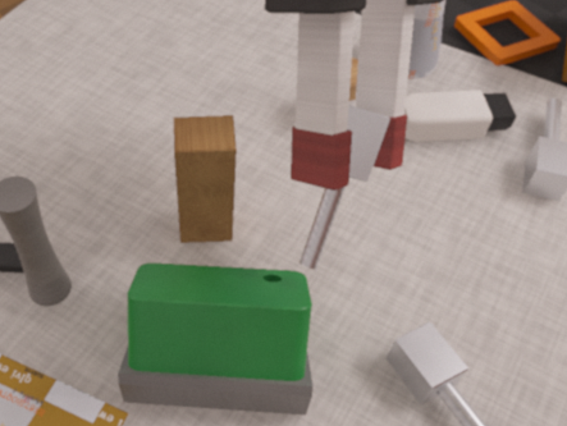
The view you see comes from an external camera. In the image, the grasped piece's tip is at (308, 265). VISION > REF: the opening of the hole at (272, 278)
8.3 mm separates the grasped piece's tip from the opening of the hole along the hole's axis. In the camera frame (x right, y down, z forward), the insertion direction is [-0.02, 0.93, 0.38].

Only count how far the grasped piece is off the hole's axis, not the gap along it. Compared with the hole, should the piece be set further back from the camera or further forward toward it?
Further back

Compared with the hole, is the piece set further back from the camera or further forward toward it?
Further forward

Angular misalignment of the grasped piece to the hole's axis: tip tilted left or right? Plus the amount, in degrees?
13° left

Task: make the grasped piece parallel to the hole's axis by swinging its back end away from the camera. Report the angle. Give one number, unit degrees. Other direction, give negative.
-10

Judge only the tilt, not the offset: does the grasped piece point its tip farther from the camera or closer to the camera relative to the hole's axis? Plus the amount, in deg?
10° closer
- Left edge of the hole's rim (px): (262, 277)
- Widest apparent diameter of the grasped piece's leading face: 19 px
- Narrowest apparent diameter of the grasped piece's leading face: 4 px
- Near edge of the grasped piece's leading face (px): (308, 267)
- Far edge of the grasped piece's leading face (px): (307, 263)
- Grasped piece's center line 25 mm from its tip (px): (329, 203)
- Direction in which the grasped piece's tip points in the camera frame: [-0.28, 0.93, 0.24]
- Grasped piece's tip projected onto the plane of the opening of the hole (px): (306, 285)
